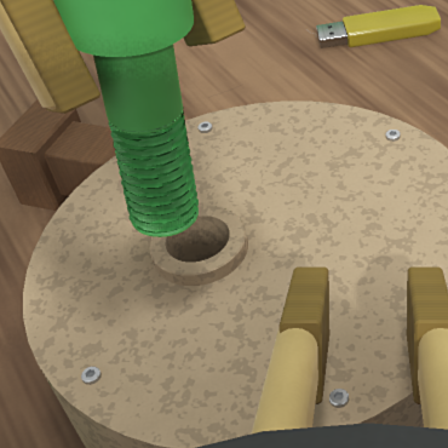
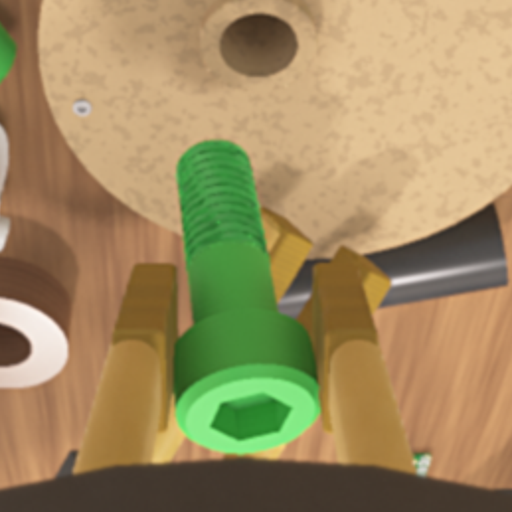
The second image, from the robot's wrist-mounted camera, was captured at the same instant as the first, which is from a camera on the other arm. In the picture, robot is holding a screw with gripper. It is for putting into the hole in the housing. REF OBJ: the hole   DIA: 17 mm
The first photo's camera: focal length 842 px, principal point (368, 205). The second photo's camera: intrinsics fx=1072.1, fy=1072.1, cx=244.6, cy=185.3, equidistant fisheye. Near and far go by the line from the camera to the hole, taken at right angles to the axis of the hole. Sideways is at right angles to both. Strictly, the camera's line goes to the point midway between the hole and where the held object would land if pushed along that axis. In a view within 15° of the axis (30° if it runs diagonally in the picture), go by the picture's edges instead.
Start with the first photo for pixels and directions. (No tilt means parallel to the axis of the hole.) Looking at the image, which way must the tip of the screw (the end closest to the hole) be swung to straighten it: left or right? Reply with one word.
right

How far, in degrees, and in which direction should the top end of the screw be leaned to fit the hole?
6° to the left

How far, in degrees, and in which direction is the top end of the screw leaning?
6° to the right

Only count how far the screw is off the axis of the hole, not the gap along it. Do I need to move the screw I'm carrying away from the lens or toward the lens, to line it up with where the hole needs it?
I need to move it away from the lens.

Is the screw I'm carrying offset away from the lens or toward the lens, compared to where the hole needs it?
It's offset toward the lens.

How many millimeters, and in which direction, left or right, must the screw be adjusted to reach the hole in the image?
5.8 mm, right

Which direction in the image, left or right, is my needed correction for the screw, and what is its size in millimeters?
Right, 5.8 mm

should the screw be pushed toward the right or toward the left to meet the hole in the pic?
toward the right
